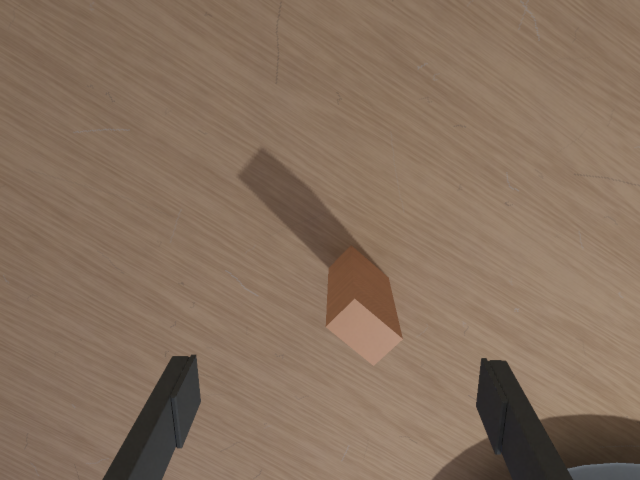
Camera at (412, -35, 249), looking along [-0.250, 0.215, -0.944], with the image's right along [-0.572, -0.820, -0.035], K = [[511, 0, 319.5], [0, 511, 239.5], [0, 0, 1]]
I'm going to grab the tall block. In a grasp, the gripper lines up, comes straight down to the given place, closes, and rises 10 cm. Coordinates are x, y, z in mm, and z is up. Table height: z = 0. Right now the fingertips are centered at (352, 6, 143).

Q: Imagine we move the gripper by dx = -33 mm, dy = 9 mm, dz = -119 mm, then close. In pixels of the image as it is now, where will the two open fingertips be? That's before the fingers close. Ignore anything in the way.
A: (291, 292) and (432, 293)

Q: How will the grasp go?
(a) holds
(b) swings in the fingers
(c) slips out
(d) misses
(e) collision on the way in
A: a

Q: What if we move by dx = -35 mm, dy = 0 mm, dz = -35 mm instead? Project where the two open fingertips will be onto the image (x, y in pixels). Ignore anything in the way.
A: (293, 391) and (503, 394)

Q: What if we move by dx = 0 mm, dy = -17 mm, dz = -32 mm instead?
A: (270, 288) and (500, 290)
